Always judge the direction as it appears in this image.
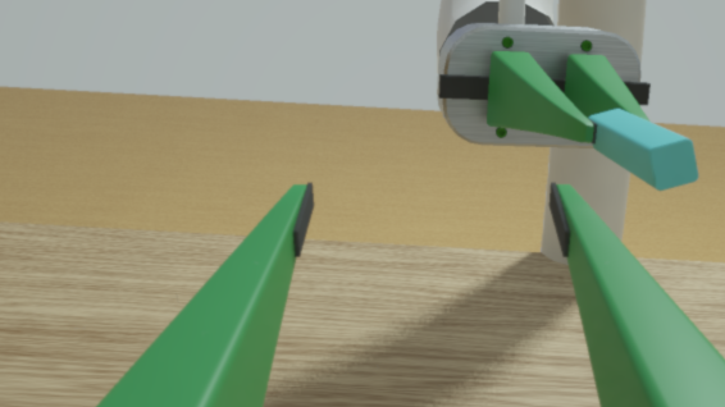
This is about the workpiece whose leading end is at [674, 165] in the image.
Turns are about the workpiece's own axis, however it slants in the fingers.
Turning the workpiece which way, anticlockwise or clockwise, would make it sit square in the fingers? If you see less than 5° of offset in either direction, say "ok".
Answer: Clockwise

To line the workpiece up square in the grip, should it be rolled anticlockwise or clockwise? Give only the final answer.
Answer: Clockwise
